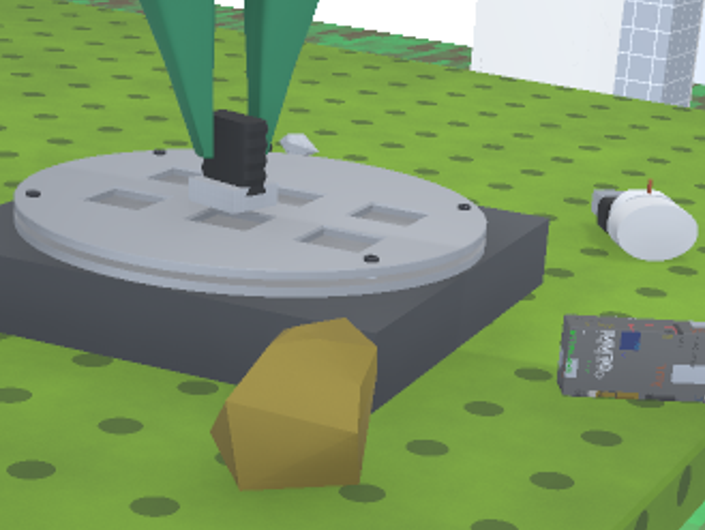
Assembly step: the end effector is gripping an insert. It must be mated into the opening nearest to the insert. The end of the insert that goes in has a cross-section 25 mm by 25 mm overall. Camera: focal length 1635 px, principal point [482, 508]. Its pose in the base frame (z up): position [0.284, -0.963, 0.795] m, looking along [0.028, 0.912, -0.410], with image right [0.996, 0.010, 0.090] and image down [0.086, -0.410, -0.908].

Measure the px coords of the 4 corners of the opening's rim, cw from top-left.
[185, 218], [217, 205], [274, 216], [244, 230]
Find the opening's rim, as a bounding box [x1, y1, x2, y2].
[185, 205, 274, 230]
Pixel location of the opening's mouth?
[230, 217]
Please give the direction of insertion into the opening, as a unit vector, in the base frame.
[0.00, 0.00, -1.00]
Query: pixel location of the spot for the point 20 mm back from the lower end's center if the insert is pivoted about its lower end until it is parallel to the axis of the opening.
[234, 153]
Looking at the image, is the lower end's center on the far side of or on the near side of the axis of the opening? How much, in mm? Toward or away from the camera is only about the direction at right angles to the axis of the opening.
Can't tell exactly from this view: probably between 4.0 mm to the near side and 10.0 mm to the far side. I'd look again from closer, or from another side.
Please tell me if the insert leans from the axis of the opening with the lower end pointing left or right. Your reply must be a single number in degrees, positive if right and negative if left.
0
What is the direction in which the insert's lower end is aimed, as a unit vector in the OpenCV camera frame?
[-0.09, 0.91, 0.41]
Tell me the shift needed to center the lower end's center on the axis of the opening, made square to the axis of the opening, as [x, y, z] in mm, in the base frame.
[0.0, -5.2, 0.0]
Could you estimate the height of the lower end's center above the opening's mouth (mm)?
4.6 mm
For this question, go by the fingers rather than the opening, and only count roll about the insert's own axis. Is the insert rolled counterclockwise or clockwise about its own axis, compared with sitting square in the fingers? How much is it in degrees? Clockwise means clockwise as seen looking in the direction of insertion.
Counterclockwise, 24 deg
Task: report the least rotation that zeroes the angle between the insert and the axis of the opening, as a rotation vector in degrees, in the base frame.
[0, 0, 0]
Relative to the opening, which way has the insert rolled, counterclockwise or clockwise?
Clockwise
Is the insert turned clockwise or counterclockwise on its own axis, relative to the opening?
Clockwise
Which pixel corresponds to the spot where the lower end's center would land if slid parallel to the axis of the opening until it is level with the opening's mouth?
[232, 214]
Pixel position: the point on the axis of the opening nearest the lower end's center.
[231, 206]
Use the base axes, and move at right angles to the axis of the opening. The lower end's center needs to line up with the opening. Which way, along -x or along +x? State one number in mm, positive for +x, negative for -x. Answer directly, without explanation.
0.0
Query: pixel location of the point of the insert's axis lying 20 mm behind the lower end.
[234, 153]
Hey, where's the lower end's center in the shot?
[232, 203]
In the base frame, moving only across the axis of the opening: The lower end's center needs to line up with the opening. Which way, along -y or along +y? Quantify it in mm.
Unclear from this view: probably between 15.0 mm -y and 2.0 mm -y. A closer look or another angle would help.
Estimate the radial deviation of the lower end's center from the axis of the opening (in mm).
5.2 mm
